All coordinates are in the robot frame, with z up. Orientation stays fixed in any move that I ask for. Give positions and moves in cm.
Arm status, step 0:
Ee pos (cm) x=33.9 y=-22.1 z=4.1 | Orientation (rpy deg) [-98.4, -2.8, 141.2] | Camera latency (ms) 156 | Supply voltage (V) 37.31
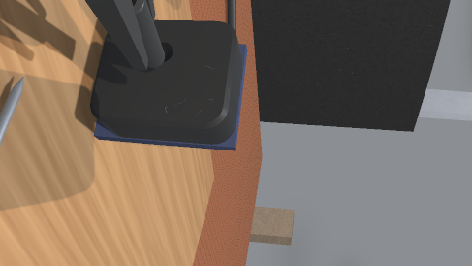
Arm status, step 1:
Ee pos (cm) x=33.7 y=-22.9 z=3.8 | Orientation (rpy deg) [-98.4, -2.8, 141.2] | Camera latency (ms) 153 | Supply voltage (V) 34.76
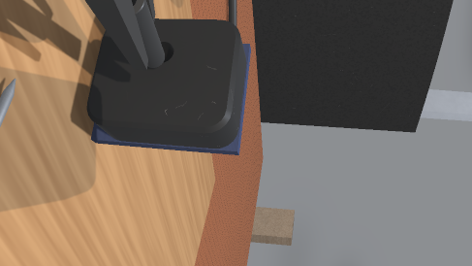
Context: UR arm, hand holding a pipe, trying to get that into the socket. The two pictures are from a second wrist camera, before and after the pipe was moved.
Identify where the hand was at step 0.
x=33.9 y=-22.1 z=4.1

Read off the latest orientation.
[-98.4, -2.8, 141.2]

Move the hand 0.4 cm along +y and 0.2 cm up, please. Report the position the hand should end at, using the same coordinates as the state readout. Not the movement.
x=33.7 y=-22.5 z=4.0
